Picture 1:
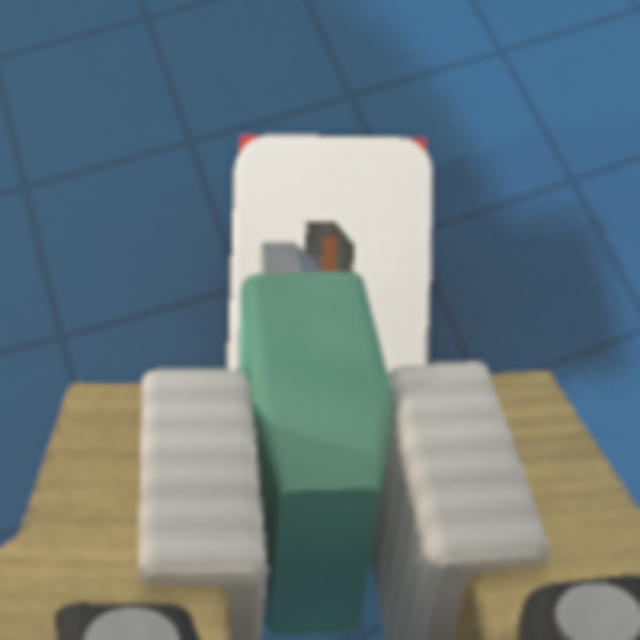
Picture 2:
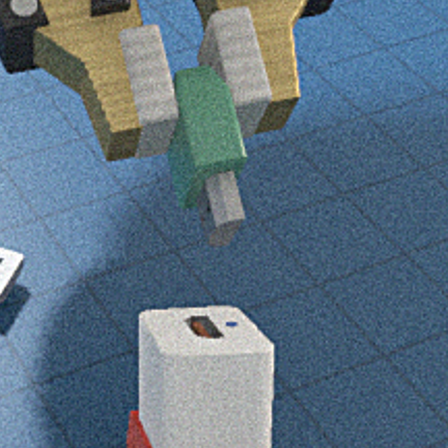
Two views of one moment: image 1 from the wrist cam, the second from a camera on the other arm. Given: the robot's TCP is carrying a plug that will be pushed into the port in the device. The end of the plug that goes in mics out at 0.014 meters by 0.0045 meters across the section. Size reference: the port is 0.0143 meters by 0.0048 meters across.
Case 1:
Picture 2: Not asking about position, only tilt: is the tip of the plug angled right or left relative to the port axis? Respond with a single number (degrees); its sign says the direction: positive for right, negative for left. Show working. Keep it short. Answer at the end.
Tip at (224, 234)
20 mm back along its center line: (198, 129)
If it were straight, that would be at (227, 117)
The difference has a component of 28.9 px left
At about 5.96 px/mm, that's 28.9 / 5.96 = 4.8 mm
Its back end leans asin(4.8 / 20) = 14° that way, so its tip points right
So: 14

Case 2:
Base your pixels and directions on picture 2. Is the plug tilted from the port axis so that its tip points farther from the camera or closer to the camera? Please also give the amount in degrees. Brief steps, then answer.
If it were straight, the plug would be seen about 78° from end-on
It's seen about 106° from end-on
Its back end leans 106 - 78 = 28° farther from the camera, so its tip points closer to the camera
So: closer, 28 degrees

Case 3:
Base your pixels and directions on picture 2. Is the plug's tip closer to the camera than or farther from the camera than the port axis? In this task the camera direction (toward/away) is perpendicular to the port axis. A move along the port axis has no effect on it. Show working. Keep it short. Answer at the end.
Tip at (224, 234), port at (202, 326)
Gap along the axis ≈ 16.4 mm
Pushed straight in, it lands at (222, 325)
Its miss has a component of 1.6 px farther from the camera
Scale that way ≈ 1.59 px/mm
Offset = 1.6 / 1.59 = 1.0 mm
So: farther
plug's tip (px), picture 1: (285, 311)
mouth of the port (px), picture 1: (327, 295)
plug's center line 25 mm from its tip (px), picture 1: (316, 527)
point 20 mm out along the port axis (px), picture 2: (204, 215)
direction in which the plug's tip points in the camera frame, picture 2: [0.18, 0.96, -0.21]
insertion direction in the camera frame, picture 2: [0.05, 0.95, 0.31]
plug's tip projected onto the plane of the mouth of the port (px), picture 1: (290, 296)

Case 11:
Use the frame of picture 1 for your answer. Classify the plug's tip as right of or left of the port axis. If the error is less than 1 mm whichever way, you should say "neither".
left

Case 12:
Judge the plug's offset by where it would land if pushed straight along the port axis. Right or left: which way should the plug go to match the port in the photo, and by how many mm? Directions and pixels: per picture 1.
Right, 3.6 mm
